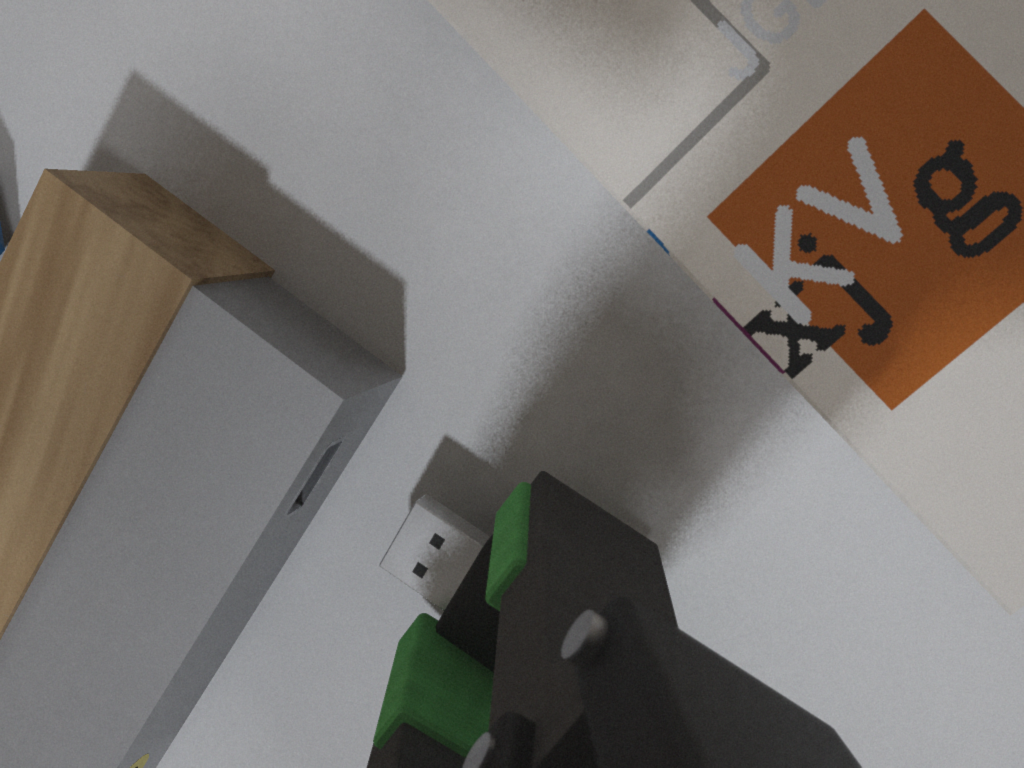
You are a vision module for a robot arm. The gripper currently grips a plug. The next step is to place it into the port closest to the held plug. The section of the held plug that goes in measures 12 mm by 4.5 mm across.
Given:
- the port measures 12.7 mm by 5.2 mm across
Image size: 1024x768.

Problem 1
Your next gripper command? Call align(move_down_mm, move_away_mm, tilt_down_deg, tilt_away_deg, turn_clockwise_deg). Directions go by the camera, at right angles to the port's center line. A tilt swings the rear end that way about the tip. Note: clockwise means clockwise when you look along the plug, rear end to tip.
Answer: align(1.8, -3.2, 3, 1, 0)

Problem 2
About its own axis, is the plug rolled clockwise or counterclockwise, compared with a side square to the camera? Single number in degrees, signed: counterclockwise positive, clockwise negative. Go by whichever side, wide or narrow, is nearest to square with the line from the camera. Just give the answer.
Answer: 25.8

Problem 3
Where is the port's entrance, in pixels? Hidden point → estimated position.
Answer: x=314, y=477

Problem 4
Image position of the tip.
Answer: x=402, y=529

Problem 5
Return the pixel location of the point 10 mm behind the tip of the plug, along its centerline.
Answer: x=458, y=567

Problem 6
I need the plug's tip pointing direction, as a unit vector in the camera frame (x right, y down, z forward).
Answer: [-0.83, -0.53, 0.16]

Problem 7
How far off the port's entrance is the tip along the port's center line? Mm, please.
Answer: 14.4 mm

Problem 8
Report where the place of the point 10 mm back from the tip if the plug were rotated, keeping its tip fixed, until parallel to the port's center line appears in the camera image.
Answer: x=455, y=570

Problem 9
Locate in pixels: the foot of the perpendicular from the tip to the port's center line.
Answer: x=392, y=537

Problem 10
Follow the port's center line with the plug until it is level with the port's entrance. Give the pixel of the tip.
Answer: x=326, y=471
